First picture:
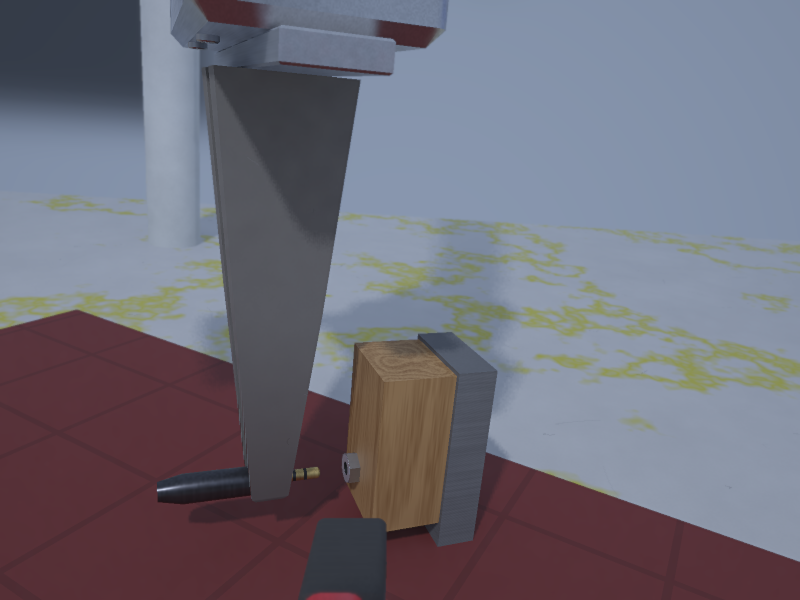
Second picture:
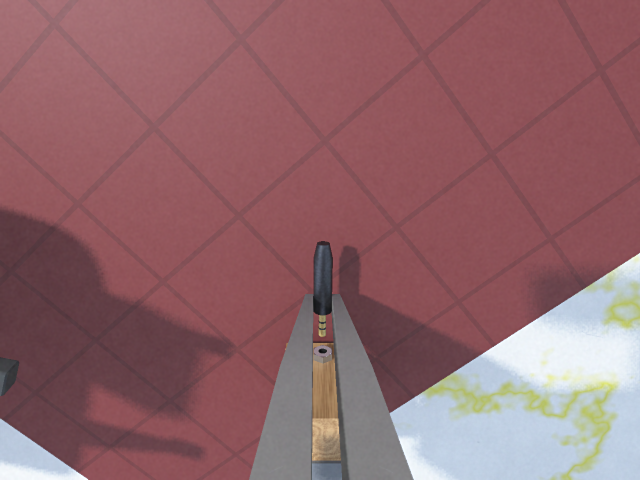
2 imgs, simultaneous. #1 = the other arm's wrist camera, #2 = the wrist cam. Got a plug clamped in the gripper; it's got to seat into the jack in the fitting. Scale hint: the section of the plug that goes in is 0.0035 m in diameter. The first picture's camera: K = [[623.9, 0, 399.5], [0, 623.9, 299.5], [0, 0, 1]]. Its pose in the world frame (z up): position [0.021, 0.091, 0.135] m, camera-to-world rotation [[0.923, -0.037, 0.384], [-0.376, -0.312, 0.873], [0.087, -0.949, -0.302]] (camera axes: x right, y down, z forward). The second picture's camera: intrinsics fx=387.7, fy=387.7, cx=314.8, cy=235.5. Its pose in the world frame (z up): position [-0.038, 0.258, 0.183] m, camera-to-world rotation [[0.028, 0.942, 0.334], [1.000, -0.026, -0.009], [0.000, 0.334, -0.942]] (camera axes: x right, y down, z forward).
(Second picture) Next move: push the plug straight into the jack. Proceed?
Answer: Yes. It's lined up and straight, so guide it straight in.
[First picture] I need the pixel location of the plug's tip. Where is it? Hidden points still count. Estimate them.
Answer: (318, 472)
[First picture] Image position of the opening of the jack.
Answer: (345, 468)
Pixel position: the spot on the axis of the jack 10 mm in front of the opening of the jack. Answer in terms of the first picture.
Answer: (315, 472)
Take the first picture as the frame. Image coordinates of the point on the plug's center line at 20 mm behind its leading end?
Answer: (255, 480)
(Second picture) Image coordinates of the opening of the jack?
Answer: (322, 351)
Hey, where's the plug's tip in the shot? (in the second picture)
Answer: (322, 335)
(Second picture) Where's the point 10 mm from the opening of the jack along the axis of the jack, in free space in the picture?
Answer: (322, 333)
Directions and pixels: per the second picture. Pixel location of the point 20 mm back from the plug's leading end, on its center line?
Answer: (322, 299)
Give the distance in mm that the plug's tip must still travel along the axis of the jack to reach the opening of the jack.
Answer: 9.0 mm
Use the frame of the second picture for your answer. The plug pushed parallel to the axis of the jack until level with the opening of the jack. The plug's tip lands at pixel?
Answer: (322, 351)
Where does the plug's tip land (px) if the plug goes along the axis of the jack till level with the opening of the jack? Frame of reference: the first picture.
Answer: (346, 468)
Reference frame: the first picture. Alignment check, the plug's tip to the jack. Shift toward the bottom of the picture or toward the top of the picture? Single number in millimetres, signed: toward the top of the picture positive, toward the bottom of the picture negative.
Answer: +0.2
